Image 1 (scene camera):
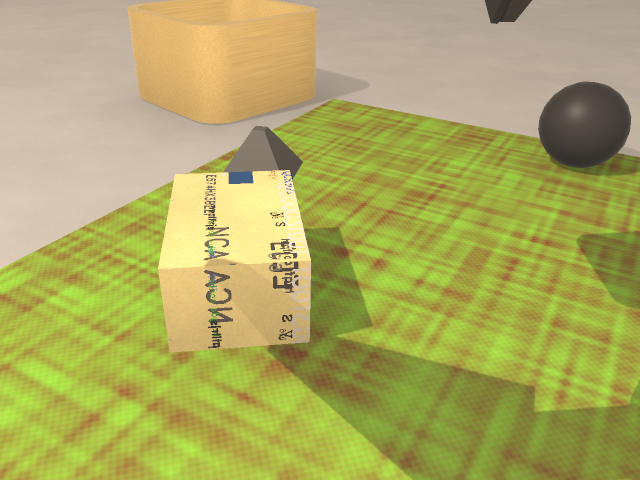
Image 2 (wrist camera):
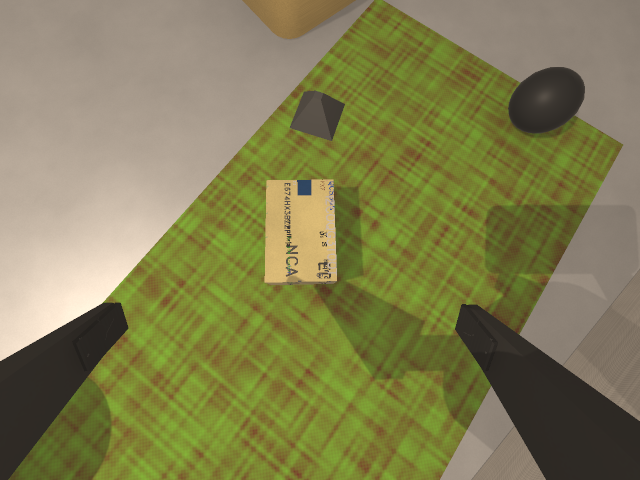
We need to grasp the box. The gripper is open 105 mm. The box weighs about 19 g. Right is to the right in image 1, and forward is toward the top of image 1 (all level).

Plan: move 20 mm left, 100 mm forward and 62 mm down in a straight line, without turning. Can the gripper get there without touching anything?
Yes
